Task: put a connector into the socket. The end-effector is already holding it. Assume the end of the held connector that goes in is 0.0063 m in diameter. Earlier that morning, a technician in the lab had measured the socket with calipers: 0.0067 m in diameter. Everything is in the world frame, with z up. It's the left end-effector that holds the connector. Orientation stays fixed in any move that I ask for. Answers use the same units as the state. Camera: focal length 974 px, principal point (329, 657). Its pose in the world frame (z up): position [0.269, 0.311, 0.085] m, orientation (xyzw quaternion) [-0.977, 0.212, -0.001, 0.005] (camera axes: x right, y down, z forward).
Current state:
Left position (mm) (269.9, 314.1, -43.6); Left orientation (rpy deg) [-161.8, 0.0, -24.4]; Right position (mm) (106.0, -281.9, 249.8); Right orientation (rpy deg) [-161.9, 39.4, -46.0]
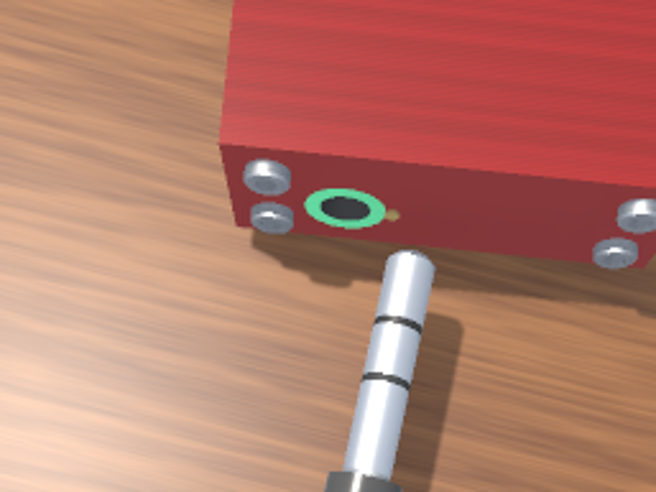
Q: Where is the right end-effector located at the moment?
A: (106.0, -281.9, 249.8)
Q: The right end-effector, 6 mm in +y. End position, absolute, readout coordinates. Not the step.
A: (106.0, -275.9, 249.8)
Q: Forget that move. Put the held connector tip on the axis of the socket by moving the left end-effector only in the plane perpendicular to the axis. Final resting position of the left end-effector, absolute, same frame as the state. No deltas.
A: (261.8, 318.8, -44.1)
